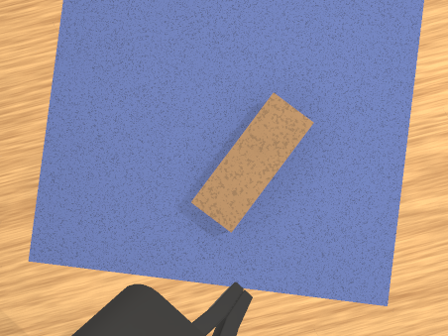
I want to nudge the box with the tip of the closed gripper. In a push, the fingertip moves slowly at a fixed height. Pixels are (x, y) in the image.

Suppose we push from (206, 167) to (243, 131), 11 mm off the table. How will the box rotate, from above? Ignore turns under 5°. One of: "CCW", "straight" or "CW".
straight
